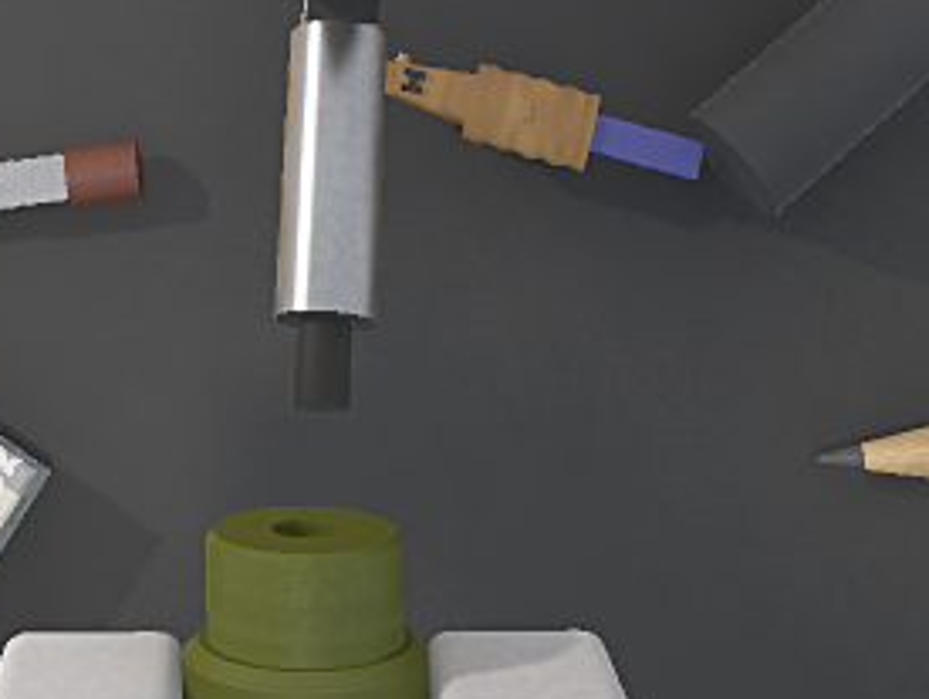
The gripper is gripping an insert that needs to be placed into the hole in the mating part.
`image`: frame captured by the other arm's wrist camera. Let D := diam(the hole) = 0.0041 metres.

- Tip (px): (321, 407)
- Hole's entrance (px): (304, 528)
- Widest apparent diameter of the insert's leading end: 58 px
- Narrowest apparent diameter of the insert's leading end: 10 px
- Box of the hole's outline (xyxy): [271, 520, 337, 537]
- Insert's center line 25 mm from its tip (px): (339, 29)
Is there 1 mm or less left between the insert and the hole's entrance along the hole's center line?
No
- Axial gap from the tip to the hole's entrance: 7.2 mm
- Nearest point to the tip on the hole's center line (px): (303, 408)
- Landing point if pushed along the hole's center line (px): (322, 527)
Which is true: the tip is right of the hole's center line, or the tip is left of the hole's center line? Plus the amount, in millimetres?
Right, 1.1 mm
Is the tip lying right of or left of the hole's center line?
Right
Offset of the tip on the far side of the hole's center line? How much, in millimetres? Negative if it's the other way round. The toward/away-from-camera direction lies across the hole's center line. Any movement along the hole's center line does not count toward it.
0.4
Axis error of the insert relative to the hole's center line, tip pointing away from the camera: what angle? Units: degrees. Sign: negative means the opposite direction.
-20.0
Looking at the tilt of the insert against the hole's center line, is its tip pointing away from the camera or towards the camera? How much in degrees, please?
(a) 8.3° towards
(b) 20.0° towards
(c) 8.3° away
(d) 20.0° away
b
